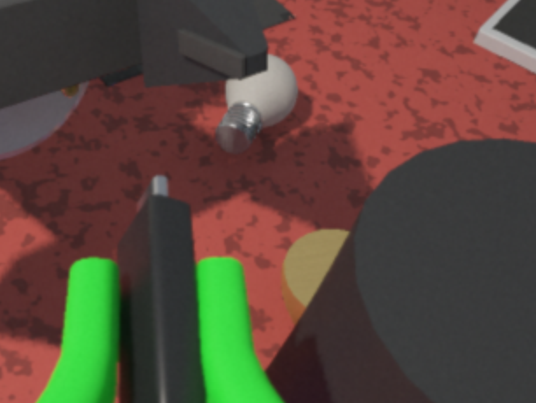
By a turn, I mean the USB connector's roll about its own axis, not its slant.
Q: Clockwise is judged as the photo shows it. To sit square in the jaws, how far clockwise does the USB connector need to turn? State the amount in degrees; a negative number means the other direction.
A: -25.5
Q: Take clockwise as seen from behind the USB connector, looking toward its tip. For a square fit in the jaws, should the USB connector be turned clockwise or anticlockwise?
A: anticlockwise
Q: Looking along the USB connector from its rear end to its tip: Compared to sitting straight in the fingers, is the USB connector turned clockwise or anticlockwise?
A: clockwise
